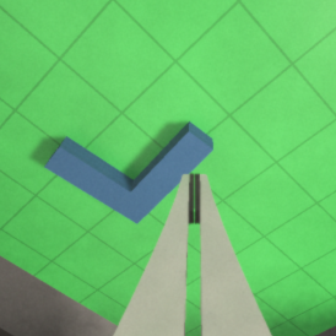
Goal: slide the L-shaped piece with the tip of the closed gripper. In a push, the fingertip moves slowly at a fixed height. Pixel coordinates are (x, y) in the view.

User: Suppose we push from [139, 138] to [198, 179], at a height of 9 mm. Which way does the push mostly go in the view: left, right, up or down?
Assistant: right

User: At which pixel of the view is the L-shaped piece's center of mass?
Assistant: [133, 174]

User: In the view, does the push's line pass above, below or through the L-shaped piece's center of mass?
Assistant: Above it

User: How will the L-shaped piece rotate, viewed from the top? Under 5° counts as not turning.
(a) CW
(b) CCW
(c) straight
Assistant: a
